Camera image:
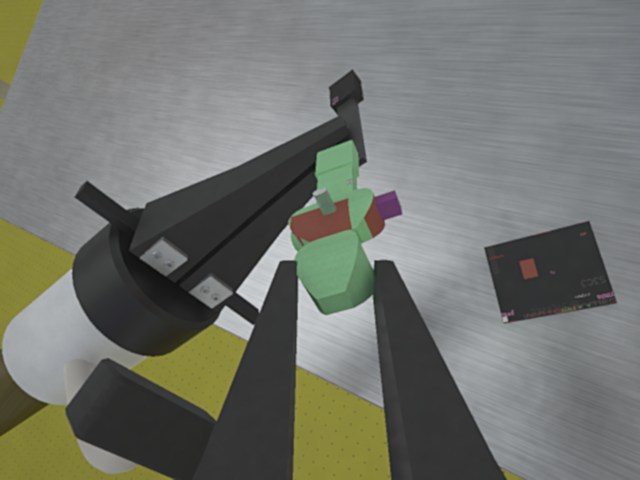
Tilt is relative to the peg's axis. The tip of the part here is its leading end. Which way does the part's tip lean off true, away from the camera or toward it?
Away
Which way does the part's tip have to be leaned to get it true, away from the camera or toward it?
Toward
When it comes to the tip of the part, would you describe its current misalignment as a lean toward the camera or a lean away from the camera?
Away
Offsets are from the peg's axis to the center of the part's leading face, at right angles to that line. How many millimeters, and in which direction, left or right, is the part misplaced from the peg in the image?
6.6 mm, left
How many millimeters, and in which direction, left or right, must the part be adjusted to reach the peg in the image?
6.6 mm, right
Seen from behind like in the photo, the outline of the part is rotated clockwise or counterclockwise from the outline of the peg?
clockwise
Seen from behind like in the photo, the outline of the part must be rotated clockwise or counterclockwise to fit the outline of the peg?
counterclockwise
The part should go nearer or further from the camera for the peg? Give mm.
Further, 11.1 mm.
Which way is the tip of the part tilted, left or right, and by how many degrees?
Right, 2.2 degrees
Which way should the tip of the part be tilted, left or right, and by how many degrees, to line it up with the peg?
Left, 2.2 degrees
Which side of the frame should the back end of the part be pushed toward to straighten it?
Right
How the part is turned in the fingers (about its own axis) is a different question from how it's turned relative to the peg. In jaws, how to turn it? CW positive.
+23.5°
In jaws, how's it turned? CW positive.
-23.5°
